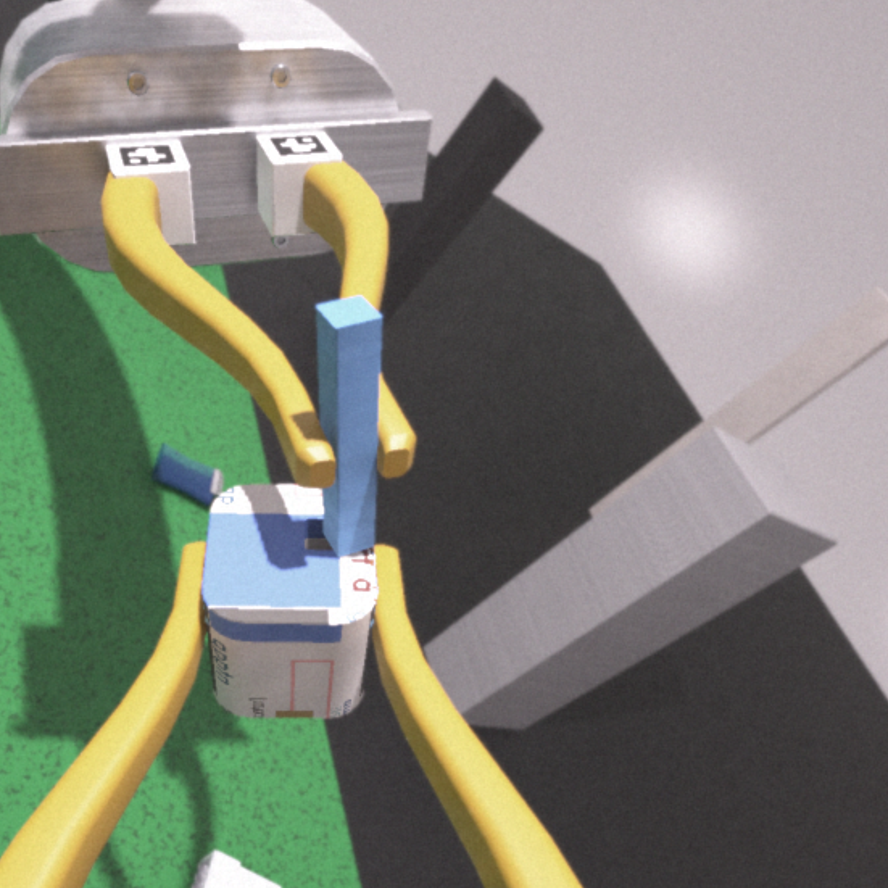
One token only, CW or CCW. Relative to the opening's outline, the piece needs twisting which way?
CW
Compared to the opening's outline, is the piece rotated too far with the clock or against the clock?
against
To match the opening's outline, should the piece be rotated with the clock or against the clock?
with
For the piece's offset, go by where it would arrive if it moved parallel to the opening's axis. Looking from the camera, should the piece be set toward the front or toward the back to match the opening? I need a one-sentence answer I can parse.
It should be set toward the back.
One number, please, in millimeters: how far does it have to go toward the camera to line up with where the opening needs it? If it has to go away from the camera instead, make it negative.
-1.3 mm
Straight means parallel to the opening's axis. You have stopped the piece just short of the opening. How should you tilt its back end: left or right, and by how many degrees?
Right, 4°
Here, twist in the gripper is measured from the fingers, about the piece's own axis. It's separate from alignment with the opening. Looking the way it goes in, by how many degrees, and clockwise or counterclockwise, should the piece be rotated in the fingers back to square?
It should be rotated 7° clockwise back to square.
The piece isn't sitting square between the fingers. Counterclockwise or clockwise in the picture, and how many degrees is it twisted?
Counterclockwise, 7°
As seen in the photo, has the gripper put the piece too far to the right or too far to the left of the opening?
It has put it too far to the right.
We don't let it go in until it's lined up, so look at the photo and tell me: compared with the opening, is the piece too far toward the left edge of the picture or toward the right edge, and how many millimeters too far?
Toward the right edge, 4.0 mm
